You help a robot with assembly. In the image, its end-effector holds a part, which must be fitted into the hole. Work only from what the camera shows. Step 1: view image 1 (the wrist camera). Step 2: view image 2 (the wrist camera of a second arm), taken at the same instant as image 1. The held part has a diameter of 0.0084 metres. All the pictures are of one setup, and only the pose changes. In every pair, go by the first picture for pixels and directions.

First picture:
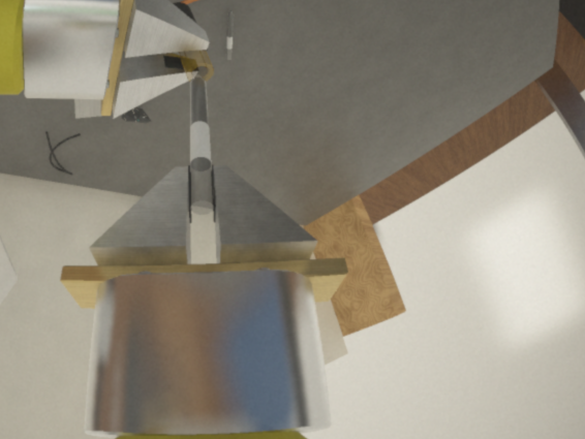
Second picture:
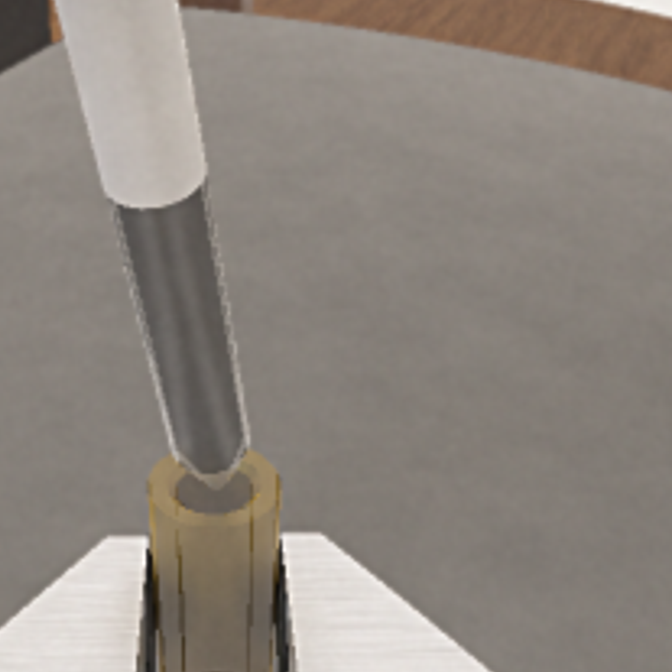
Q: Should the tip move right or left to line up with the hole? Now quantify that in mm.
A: right, 2 mm
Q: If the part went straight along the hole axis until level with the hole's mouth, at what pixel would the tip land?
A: (196, 73)

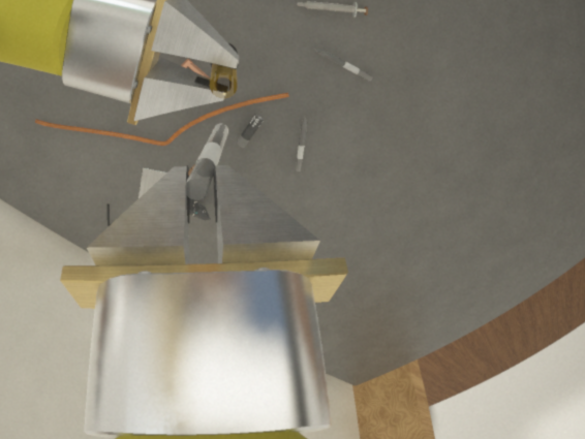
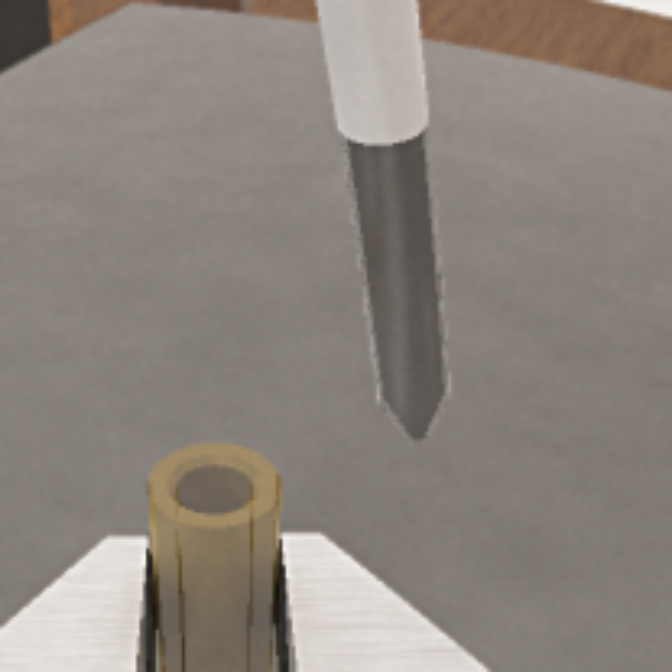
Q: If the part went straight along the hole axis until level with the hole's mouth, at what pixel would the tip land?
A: (222, 127)
